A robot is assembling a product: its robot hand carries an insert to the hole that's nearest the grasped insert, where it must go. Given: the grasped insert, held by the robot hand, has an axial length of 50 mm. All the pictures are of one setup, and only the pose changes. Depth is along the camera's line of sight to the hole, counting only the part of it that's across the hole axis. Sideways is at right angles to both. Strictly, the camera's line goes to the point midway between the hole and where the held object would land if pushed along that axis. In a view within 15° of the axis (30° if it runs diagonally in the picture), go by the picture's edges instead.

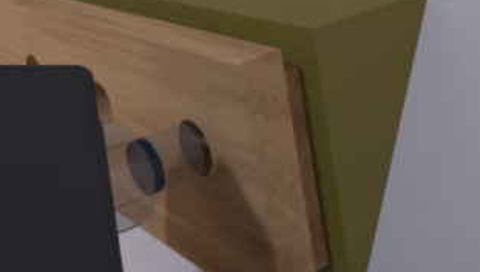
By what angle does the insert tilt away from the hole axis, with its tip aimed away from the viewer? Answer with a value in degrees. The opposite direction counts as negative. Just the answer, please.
0.0
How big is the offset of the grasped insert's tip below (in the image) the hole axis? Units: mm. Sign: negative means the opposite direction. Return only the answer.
0.0
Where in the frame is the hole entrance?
[194, 147]
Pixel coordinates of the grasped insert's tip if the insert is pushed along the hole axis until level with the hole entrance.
[194, 147]

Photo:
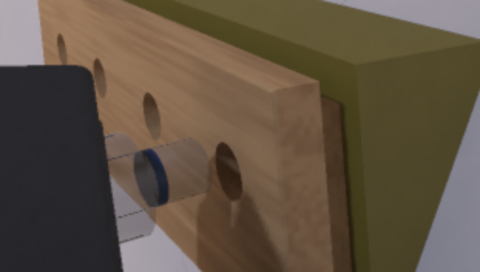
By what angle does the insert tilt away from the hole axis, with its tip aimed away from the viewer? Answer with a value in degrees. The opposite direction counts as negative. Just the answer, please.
3.6
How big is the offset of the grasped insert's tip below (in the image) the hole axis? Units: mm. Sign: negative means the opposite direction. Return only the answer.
-1.5
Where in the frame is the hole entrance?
[228, 172]
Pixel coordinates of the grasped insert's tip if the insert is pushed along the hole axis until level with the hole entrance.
[221, 160]

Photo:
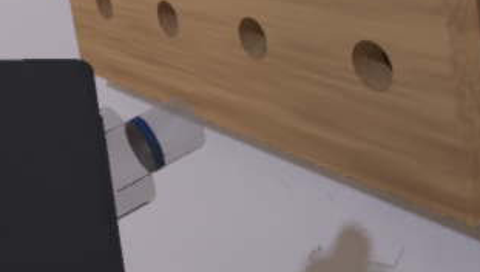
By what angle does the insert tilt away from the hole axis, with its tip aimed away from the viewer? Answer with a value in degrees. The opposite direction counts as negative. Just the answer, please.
-7.3
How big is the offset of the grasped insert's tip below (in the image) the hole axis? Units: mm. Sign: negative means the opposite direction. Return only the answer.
-1.3
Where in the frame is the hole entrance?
[372, 66]
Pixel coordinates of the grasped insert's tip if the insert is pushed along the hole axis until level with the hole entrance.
[362, 58]

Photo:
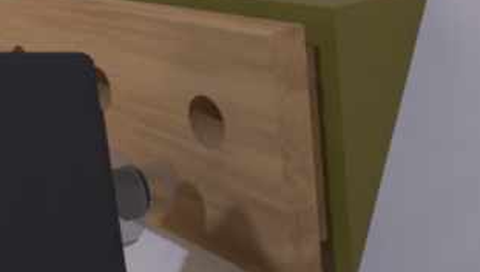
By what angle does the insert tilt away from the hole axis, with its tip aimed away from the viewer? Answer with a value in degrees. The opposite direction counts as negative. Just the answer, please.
9.4
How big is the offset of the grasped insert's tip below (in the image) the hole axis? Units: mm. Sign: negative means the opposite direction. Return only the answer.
5.8
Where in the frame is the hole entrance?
[206, 122]
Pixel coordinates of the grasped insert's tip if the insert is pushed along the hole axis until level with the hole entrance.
[193, 174]
